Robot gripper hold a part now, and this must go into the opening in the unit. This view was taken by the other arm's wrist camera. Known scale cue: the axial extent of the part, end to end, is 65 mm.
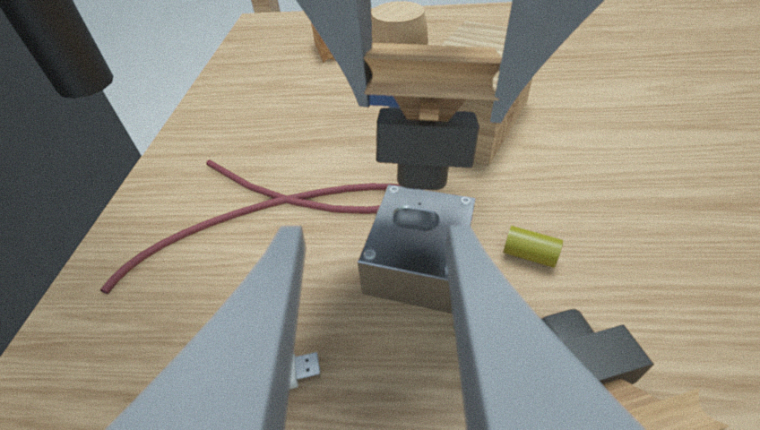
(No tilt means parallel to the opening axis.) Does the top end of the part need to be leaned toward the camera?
Yes
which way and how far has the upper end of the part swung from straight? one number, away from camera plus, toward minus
+13.9°
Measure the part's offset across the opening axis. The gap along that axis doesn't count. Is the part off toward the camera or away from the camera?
toward the camera
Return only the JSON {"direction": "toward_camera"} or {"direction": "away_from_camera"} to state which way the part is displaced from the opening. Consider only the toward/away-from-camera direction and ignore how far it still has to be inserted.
{"direction": "toward_camera"}
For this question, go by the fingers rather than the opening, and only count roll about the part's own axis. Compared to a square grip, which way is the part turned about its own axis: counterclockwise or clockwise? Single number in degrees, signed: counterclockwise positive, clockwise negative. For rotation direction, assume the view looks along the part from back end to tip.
11.0
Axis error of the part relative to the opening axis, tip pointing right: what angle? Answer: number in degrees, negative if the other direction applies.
-3.3
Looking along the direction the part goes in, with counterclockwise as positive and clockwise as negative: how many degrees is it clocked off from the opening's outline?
11.4°
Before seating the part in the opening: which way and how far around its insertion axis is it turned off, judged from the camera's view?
counterclockwise 11.4°
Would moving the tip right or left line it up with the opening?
left
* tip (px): (421, 182)
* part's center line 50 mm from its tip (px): (430, 87)
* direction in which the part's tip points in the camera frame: [-0.02, 0.84, 0.55]
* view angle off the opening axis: 43.2°
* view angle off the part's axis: 62.0°
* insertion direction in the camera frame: [0.06, 0.68, 0.73]
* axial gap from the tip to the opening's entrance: 30.3 mm
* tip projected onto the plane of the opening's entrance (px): (420, 221)
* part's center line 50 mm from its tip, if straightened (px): (423, 98)
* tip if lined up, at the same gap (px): (415, 179)
